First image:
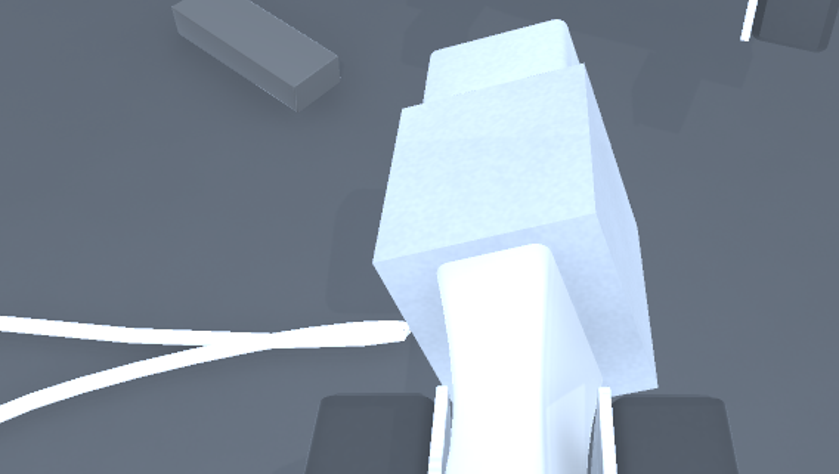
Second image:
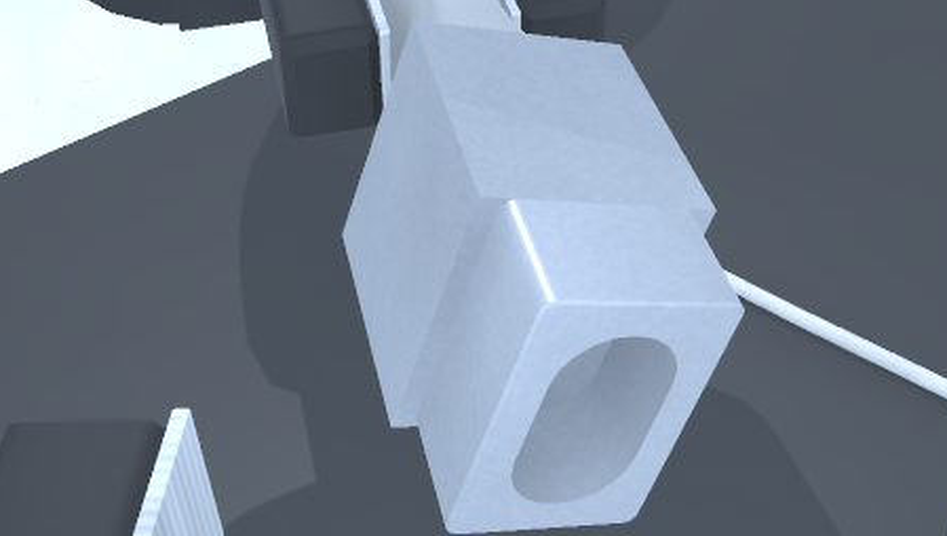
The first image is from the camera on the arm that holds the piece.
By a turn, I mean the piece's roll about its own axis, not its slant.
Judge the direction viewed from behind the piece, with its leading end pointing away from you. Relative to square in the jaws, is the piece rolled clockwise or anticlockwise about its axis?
Anticlockwise

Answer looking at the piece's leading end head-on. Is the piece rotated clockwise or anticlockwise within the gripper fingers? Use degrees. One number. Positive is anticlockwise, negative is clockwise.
-18
